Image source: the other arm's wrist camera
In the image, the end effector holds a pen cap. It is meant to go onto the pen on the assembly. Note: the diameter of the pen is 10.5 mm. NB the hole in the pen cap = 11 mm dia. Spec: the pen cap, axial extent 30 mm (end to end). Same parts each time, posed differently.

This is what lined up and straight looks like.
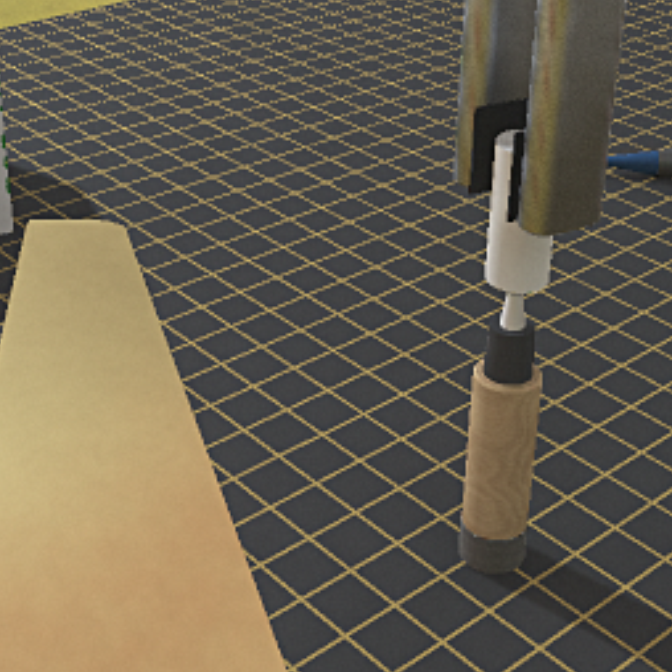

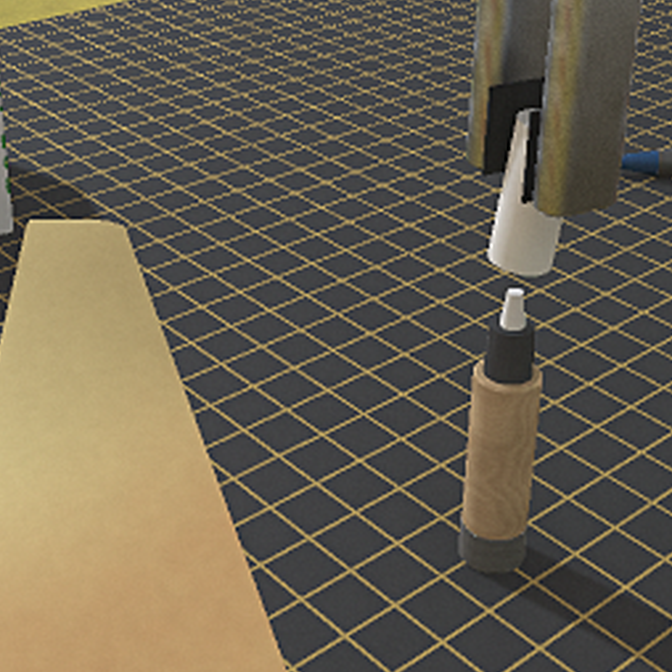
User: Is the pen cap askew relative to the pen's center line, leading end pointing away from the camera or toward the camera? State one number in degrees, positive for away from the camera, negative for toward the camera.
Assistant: -2
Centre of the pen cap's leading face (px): (519, 261)
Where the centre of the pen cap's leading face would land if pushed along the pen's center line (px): (515, 297)
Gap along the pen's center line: 8 mm

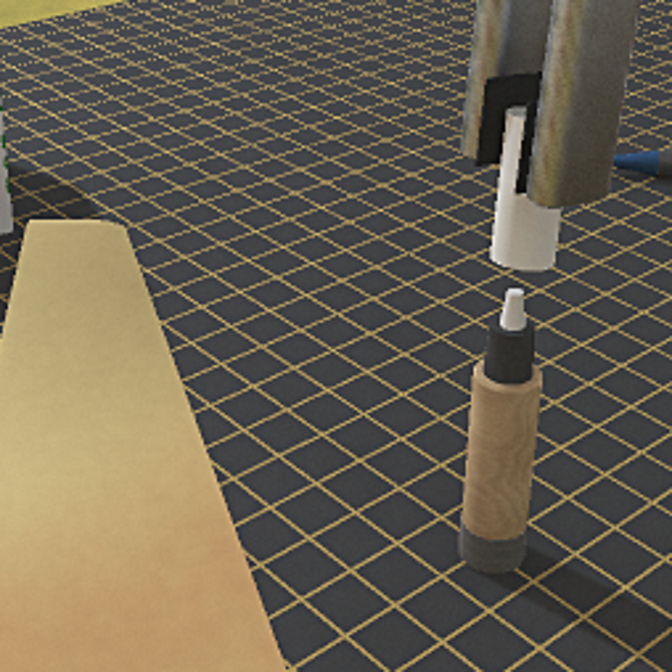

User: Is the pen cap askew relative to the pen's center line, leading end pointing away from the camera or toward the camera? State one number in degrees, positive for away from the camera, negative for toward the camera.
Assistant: -10
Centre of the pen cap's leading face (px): (522, 260)
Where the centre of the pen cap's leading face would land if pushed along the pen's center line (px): (519, 294)
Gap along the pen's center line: 8 mm

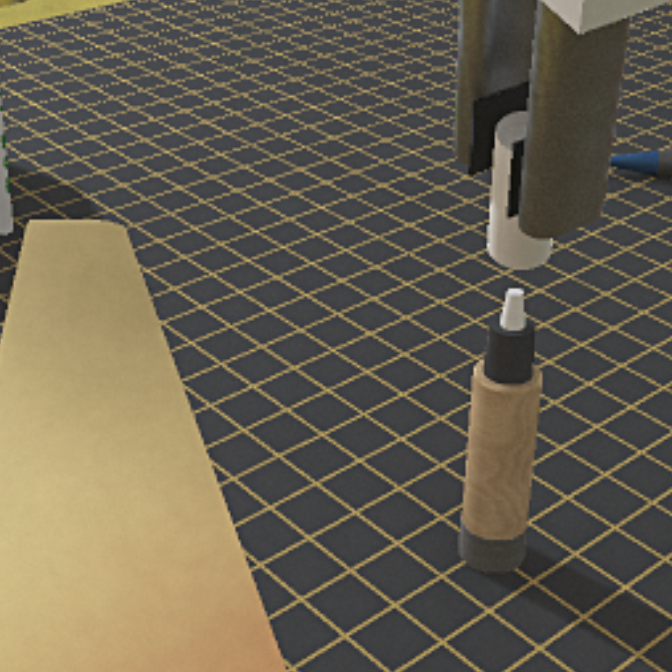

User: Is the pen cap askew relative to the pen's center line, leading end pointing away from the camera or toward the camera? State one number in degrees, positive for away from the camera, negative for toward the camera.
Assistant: 17
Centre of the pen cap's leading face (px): (519, 247)
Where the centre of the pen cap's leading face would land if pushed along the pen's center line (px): (515, 291)
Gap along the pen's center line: 10 mm

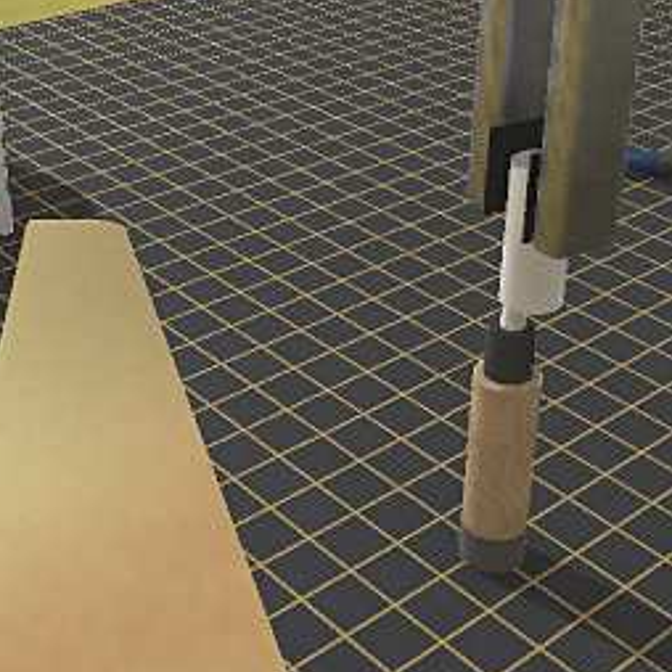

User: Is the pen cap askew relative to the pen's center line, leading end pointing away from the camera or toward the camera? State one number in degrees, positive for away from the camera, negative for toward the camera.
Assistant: 0
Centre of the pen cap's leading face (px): (530, 299)
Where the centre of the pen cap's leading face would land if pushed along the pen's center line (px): (530, 300)
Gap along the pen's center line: 0 mm

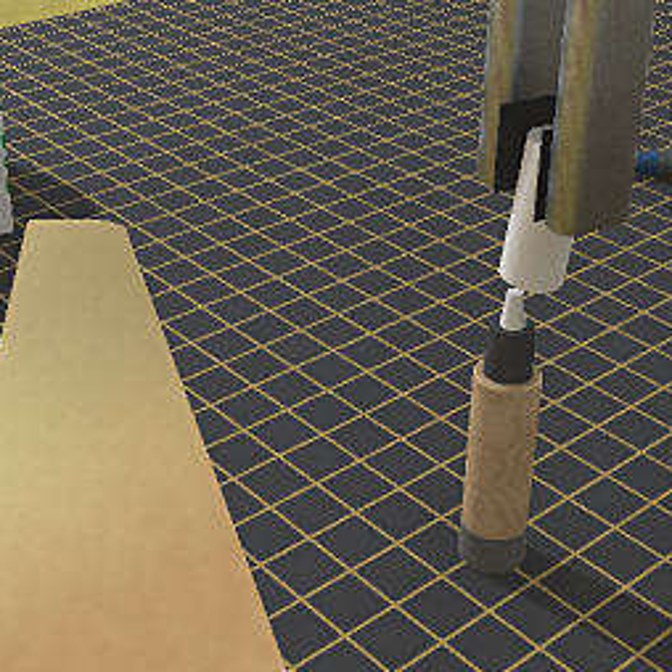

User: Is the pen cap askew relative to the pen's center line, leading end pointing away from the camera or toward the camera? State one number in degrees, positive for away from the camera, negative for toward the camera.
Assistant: 0
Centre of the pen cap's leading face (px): (530, 277)
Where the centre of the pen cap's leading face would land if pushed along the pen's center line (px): (528, 300)
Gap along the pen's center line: 5 mm

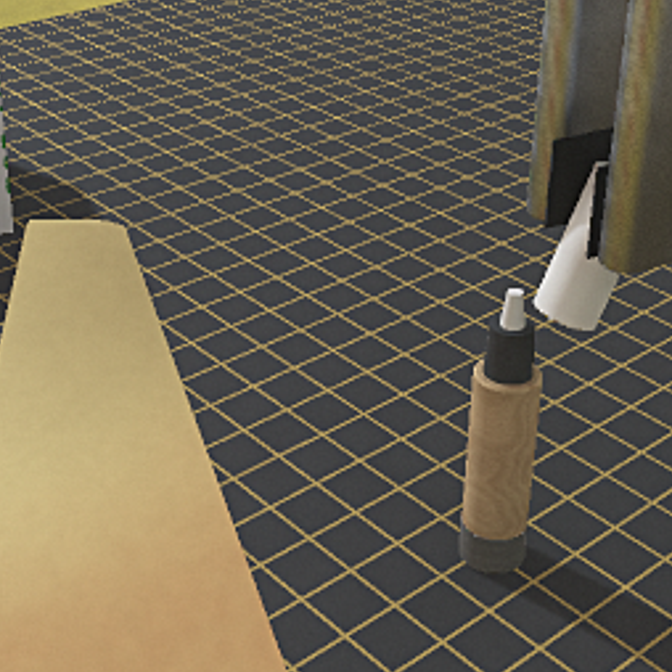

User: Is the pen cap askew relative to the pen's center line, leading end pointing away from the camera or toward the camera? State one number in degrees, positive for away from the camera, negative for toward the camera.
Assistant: -13
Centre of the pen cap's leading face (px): (563, 315)
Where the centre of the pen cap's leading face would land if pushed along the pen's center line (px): (562, 326)
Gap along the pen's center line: 2 mm

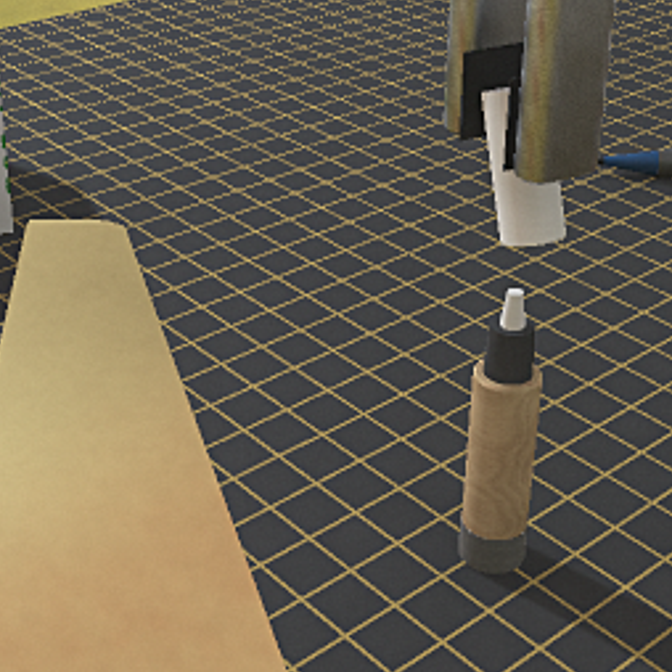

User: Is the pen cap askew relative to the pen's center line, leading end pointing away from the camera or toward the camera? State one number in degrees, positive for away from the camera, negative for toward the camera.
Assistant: -17
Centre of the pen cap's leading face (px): (533, 240)
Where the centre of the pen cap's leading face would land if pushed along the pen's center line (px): (527, 301)
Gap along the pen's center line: 14 mm
